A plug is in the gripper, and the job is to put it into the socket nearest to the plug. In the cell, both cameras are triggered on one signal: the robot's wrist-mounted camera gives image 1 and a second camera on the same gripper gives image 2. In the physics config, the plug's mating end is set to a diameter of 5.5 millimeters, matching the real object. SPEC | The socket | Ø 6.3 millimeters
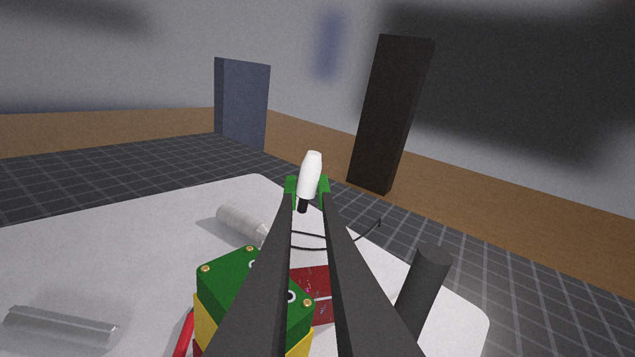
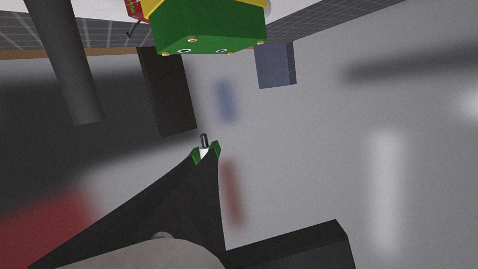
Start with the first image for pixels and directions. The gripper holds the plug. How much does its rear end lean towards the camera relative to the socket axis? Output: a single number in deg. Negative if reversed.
0
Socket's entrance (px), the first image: (288, 296)
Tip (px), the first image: (301, 211)
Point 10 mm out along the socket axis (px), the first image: (290, 284)
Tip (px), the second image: (203, 133)
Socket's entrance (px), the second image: (184, 50)
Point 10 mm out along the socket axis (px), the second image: (187, 65)
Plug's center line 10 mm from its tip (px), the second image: (205, 145)
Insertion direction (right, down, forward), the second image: [-0.17, -0.96, -0.24]
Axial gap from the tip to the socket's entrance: 62.6 mm
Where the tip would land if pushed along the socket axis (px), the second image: (185, 50)
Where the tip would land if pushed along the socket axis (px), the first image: (287, 295)

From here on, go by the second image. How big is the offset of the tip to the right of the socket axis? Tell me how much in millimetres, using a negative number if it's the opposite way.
0.5

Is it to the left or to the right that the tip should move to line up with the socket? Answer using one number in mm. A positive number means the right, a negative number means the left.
-0.5
